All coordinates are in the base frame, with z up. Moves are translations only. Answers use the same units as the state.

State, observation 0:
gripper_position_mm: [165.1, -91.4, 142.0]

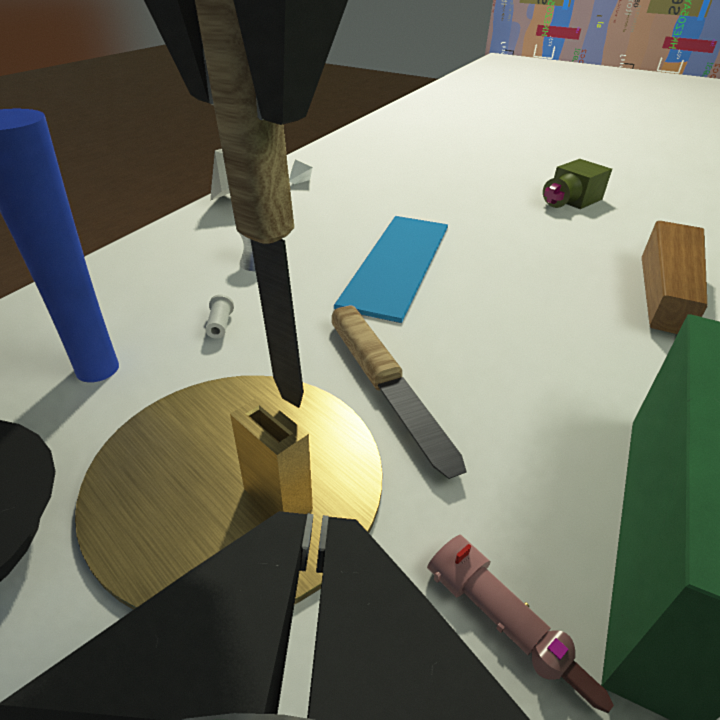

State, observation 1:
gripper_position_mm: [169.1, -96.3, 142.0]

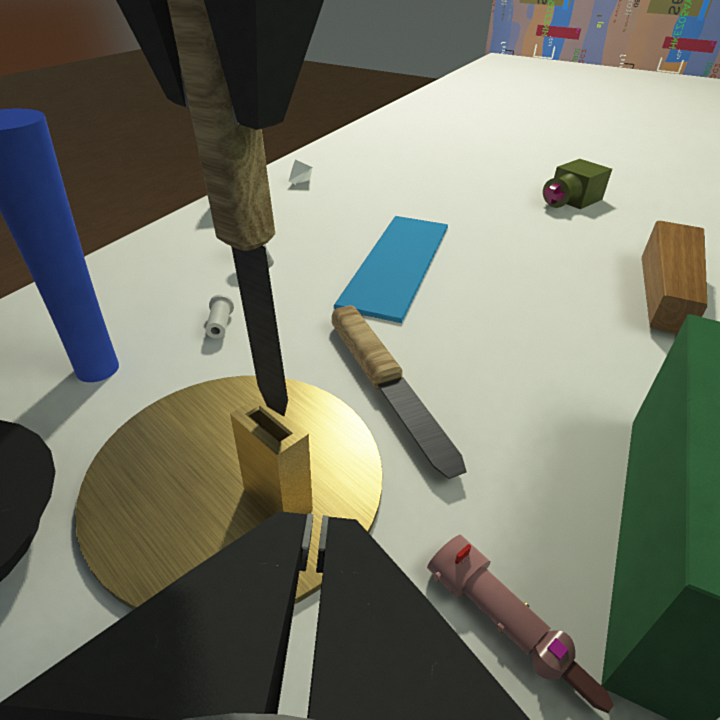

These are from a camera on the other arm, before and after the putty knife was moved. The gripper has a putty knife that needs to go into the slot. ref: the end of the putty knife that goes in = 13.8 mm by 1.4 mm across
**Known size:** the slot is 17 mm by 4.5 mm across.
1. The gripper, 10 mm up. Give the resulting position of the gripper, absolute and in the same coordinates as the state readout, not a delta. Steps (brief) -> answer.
Now at [169.1, -96.3, 142.0]
Move by [0.0, 0.0, 10.0]
x: 169.1 + 0.0 = 169.1
y: -96.3 + 0.0 = -96.3
z: 142.0 + 10.0 = 152.0
So: [169.1, -96.3, 152.0]

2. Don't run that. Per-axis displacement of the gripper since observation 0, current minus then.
[4.0, -4.9, 0.0]
